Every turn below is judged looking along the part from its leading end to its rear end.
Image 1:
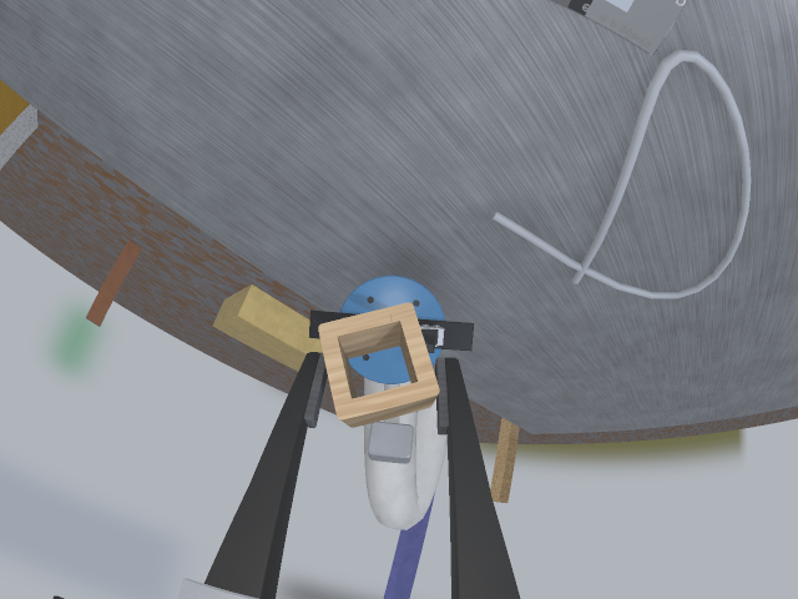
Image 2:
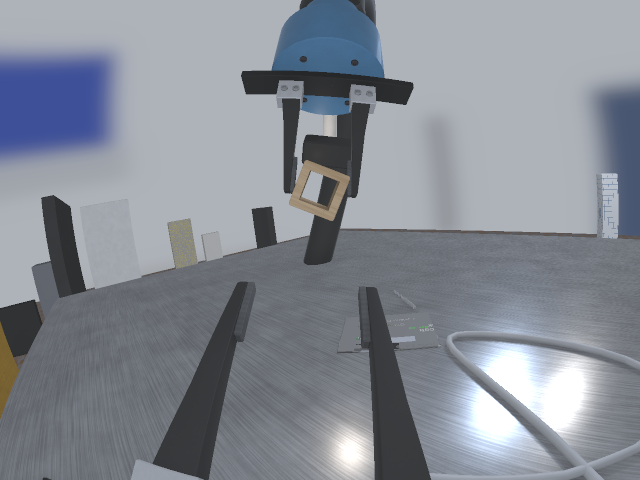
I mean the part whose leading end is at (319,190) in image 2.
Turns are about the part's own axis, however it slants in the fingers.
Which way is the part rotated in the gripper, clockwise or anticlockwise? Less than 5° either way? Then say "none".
clockwise

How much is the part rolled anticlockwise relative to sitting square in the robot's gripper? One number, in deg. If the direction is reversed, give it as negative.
-17.5

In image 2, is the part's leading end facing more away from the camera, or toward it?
toward
